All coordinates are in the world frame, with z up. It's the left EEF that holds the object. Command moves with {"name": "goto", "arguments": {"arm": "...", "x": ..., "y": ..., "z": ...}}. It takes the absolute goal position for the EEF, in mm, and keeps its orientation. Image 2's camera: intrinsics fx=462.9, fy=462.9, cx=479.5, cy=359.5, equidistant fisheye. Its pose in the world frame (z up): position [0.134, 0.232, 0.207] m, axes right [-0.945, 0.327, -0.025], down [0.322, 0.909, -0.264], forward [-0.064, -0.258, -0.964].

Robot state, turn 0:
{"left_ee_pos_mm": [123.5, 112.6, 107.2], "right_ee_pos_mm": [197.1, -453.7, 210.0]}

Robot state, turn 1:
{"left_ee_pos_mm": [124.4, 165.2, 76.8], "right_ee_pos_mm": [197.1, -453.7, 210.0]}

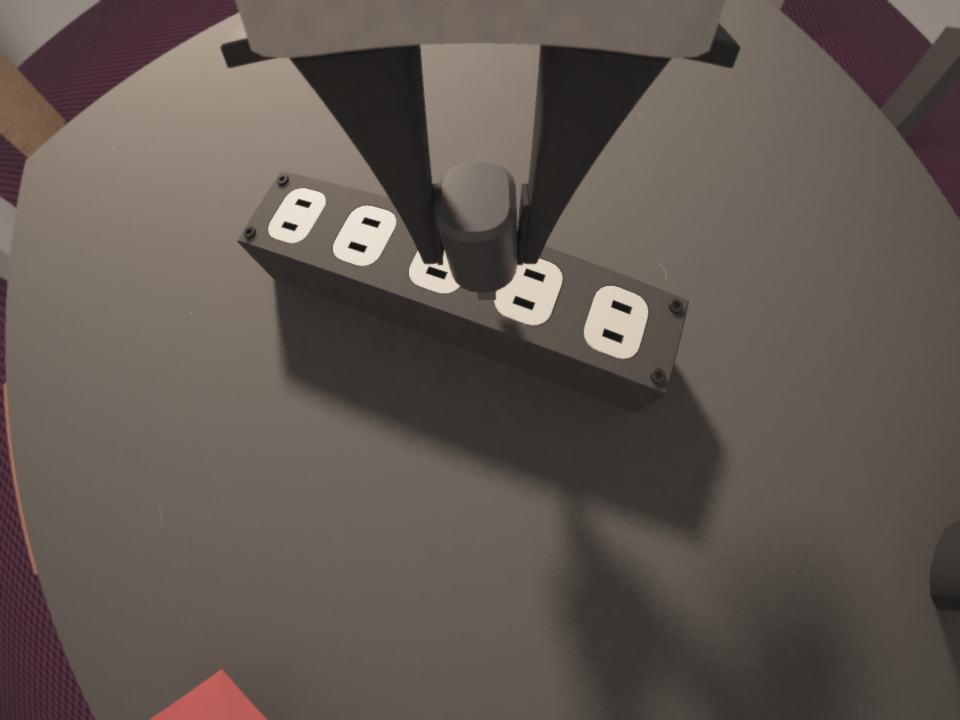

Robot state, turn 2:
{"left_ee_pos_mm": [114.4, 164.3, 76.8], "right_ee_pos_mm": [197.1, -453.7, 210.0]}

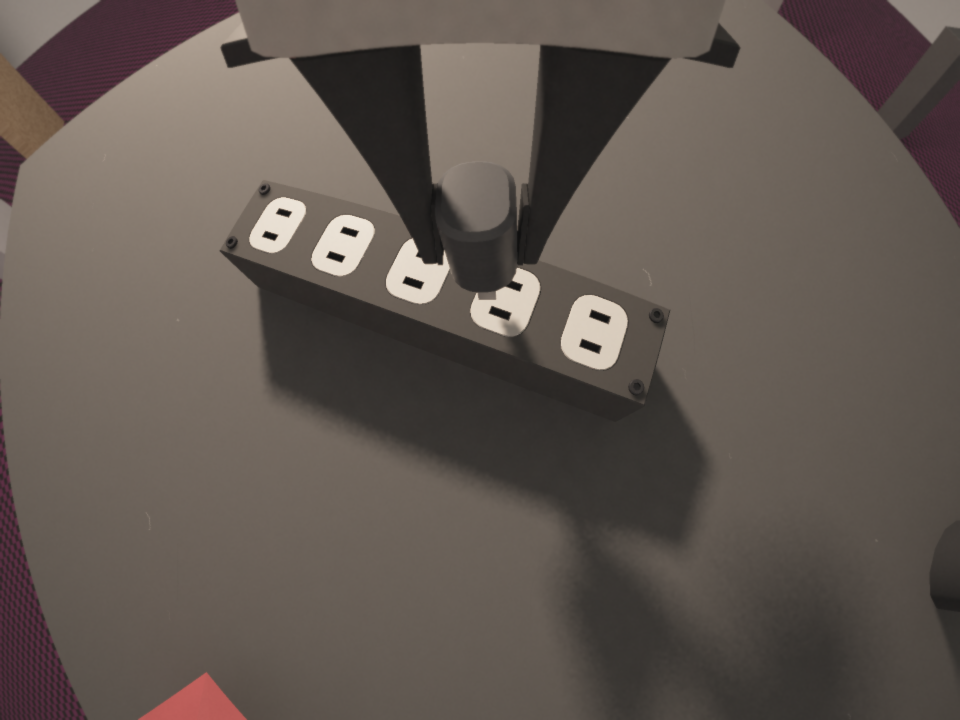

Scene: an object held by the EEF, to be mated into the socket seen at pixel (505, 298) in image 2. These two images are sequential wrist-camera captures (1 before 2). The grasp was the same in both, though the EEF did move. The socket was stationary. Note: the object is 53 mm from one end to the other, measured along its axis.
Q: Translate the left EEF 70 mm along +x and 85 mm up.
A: {"name": "goto", "arguments": {"arm": "left", "x": 184.4, "y": 164.3, "z": 161.8}}
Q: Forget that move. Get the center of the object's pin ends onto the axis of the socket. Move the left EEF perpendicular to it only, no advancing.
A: {"name": "goto", "arguments": {"arm": "left", "x": 108.3, "y": 167.9, "z": 76.8}}
